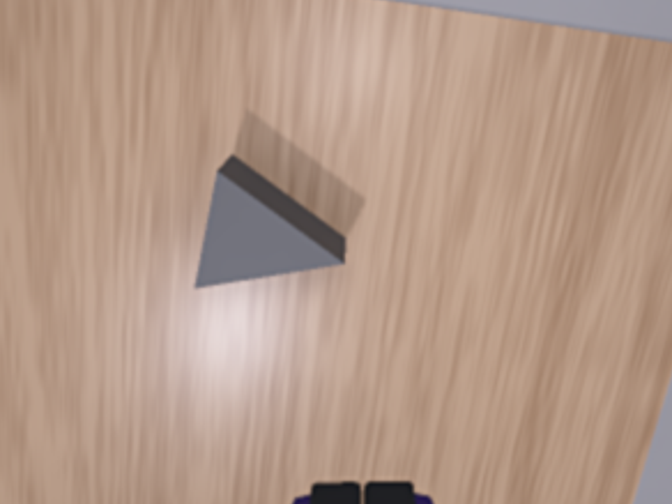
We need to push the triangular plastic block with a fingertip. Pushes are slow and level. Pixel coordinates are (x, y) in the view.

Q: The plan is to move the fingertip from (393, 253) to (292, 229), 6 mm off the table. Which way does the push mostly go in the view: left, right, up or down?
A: left

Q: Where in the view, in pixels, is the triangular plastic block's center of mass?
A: (258, 229)

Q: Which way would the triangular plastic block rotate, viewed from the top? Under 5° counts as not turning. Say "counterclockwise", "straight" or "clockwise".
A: straight
